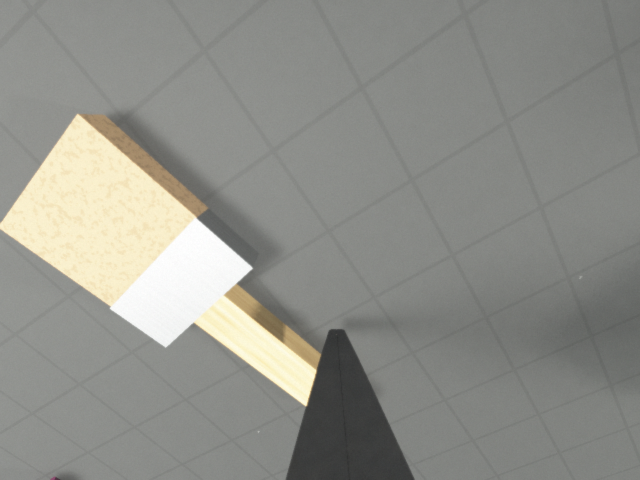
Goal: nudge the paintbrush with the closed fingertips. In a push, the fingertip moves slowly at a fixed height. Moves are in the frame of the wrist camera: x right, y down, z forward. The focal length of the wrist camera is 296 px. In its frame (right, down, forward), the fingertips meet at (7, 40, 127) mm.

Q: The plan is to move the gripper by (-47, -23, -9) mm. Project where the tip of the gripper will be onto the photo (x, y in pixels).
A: (218, 285)

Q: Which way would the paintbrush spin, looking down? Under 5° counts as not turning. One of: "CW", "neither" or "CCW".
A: neither
